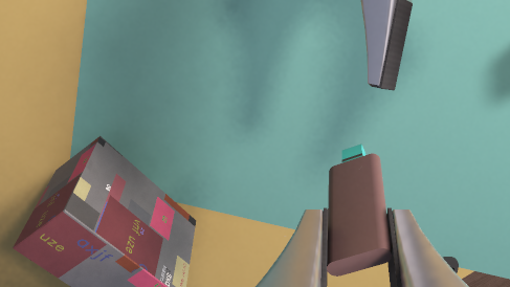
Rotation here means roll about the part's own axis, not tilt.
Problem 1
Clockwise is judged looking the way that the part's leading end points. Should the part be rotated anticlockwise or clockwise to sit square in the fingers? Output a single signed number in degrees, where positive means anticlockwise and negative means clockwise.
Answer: -22
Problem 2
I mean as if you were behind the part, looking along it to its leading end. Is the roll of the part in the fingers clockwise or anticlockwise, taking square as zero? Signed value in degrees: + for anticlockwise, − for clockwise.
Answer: 22
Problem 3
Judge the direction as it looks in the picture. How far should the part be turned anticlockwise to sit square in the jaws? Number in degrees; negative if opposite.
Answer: -22
